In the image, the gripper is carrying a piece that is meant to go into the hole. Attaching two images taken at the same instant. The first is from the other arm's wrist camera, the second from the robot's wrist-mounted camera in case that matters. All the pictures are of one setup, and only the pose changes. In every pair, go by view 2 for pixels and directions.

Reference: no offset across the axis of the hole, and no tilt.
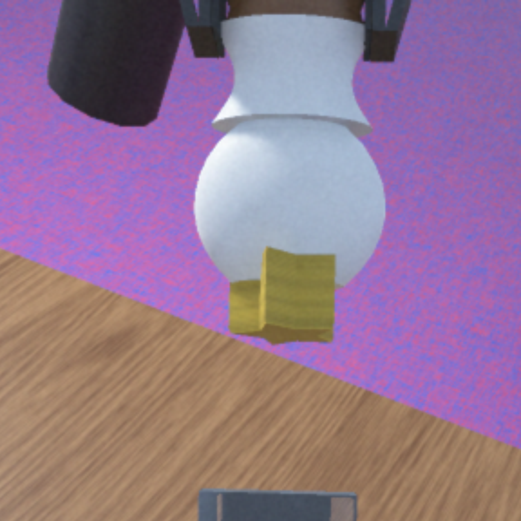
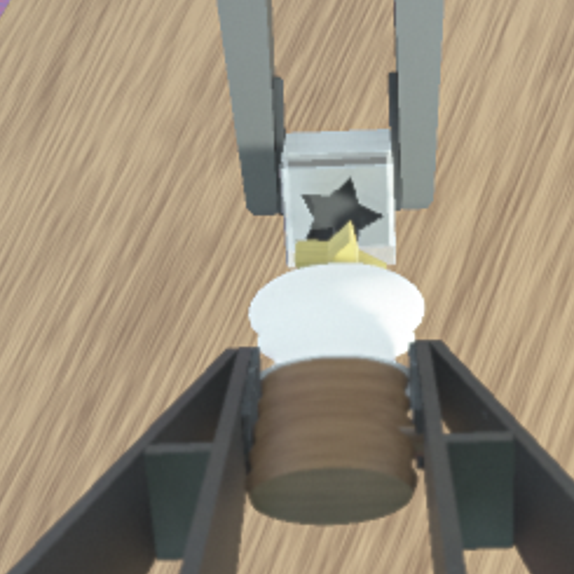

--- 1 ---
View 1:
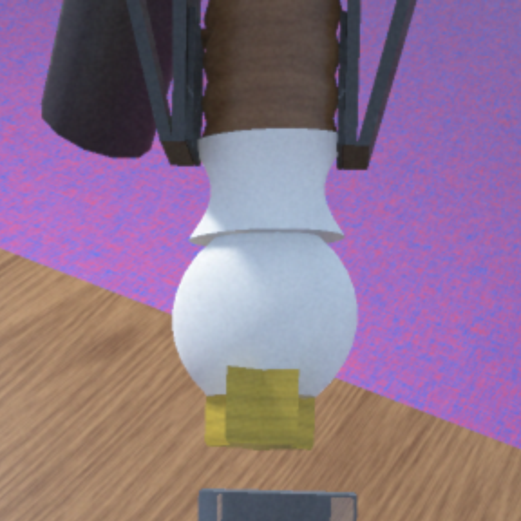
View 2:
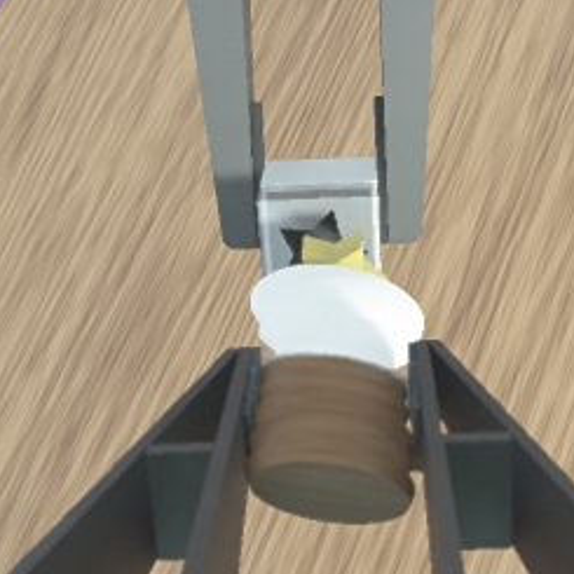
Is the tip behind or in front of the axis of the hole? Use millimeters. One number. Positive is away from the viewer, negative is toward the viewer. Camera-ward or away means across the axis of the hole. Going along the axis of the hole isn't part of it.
0
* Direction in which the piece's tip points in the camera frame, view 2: [0.01, -0.36, 0.93]
